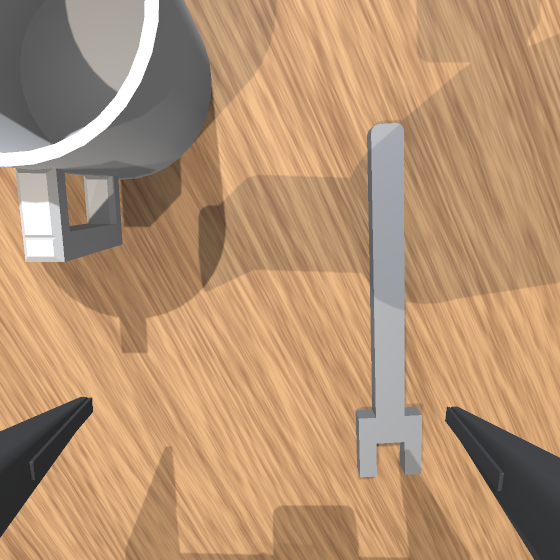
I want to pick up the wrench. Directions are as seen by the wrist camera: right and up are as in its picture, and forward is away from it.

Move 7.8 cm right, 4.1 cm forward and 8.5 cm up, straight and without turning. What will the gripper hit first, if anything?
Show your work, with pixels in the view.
Path of the gripper's tip: (270, 409) to (463, 170)
Height above the table: 7.8 cm to 2.2 cm
Nothing is in the way.
Answer: Nothing
